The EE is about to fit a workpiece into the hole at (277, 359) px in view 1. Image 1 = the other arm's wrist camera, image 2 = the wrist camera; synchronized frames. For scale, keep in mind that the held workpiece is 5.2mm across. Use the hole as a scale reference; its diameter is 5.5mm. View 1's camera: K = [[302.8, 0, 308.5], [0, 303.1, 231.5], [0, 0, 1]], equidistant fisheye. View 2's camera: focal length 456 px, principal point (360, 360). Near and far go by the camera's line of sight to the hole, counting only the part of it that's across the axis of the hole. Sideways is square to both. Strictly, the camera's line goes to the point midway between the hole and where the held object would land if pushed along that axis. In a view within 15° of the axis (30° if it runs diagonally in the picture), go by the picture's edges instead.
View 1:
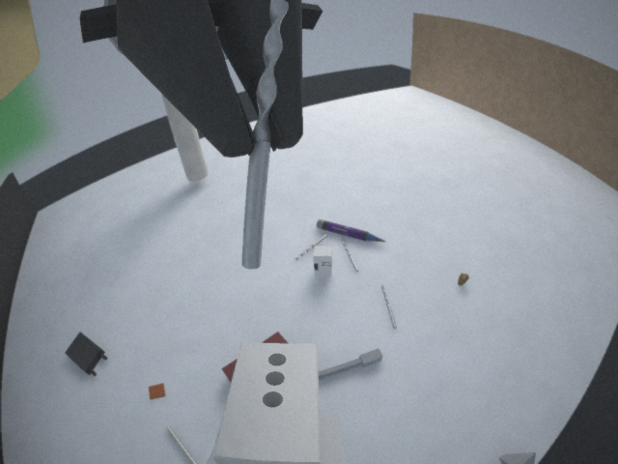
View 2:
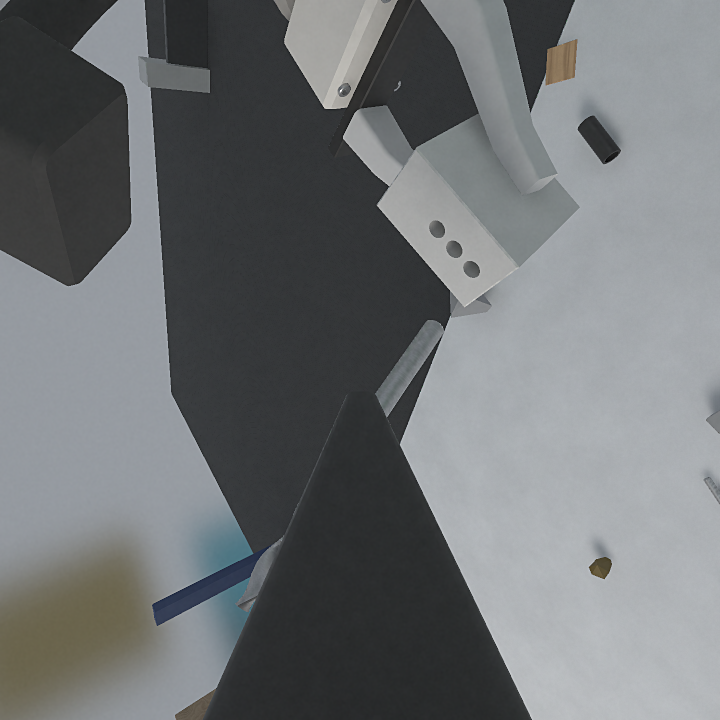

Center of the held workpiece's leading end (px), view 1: (251, 266)
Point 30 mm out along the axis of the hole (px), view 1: (270, 275)
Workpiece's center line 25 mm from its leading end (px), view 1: (258, 171)
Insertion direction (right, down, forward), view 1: [0.00, 0.93, 0.37]
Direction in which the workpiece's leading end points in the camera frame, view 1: [-0.10, 0.98, 0.19]
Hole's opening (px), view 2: (471, 269)
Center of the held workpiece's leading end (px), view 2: (435, 326)
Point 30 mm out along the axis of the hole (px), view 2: (412, 321)
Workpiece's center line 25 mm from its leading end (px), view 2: (383, 402)
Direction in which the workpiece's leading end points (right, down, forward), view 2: [0.54, -0.72, 0.43]
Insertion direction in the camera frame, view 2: [0.64, -0.56, 0.53]
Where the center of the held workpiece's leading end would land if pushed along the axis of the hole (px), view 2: (494, 270)
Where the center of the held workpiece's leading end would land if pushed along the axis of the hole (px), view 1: (260, 349)

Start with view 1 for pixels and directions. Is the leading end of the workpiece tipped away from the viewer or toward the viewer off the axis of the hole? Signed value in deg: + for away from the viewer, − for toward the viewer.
-9.5

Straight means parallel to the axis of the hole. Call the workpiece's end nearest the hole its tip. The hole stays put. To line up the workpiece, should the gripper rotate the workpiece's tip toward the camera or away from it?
Rotate the tip 9.5° away from the camera.

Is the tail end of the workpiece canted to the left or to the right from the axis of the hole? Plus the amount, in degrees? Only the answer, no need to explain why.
7.7 deg right

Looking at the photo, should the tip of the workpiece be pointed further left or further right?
It should be pointed further right.

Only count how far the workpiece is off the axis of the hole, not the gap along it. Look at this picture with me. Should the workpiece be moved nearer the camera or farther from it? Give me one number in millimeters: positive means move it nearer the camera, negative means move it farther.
+5.4 mm

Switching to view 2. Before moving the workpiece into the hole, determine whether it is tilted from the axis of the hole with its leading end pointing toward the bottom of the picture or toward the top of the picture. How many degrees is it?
10.3 deg up

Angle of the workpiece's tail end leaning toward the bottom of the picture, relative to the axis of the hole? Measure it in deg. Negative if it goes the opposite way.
10.3

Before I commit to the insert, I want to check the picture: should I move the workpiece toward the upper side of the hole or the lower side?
Move it toward the upper side in the picture.

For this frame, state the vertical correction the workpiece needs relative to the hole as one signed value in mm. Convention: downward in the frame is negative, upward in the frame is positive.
+4.7 mm
